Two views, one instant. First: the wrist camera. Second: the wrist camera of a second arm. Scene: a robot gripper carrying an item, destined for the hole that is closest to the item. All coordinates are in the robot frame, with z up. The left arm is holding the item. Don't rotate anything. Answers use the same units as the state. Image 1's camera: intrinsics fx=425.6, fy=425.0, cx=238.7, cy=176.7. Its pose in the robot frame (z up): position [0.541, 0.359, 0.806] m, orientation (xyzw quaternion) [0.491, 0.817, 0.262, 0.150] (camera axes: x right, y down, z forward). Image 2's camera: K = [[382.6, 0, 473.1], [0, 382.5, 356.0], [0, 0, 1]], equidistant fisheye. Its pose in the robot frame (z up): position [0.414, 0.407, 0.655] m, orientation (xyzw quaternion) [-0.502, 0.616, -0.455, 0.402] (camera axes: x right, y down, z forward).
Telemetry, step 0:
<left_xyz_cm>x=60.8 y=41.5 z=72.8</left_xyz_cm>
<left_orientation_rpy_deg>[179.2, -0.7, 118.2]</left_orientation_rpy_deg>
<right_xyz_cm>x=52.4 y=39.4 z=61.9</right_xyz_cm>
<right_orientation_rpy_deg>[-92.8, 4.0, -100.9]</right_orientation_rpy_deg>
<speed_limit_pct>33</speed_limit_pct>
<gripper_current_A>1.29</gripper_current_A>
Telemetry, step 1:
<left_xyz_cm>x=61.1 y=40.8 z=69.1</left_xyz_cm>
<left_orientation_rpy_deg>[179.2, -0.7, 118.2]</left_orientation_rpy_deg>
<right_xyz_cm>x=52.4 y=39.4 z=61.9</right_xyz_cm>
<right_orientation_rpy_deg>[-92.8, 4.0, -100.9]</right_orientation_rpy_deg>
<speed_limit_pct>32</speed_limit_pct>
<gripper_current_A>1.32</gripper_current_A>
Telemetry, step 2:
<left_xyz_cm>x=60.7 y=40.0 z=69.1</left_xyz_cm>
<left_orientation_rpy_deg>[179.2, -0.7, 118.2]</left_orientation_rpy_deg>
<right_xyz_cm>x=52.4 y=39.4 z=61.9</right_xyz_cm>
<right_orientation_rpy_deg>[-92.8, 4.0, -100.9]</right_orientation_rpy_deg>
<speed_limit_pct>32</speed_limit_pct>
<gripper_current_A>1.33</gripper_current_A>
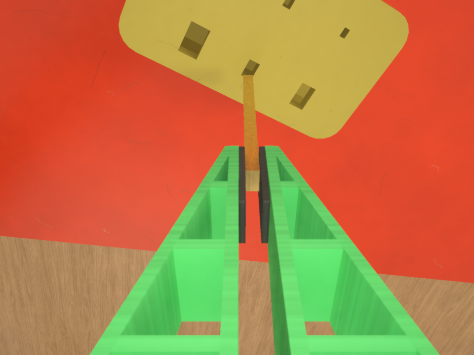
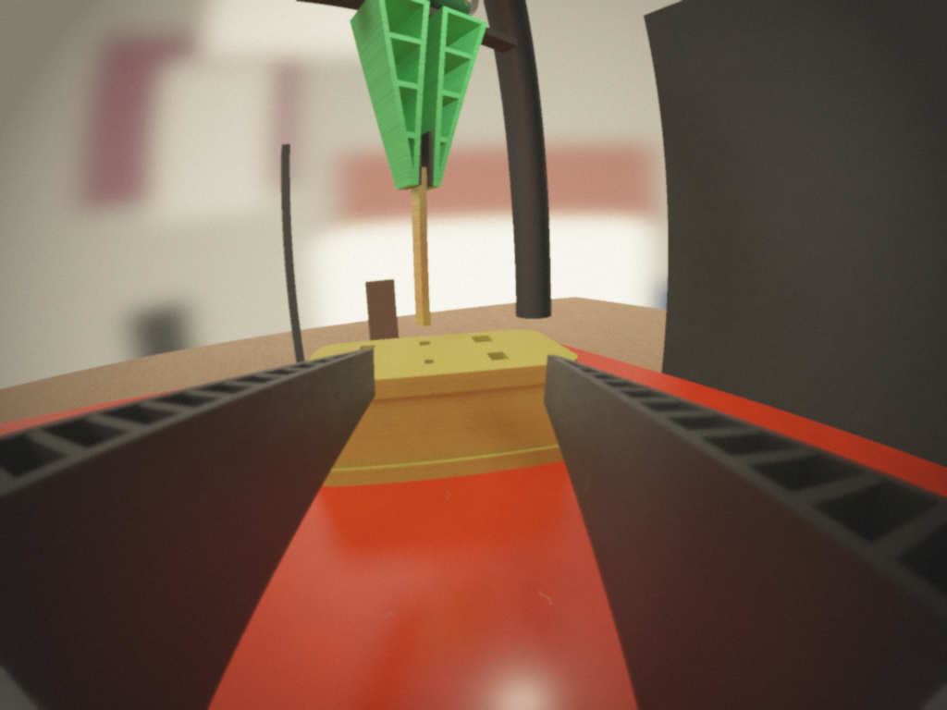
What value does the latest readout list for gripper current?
1.33 A
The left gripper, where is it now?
x=60.7 y=40.0 z=69.1
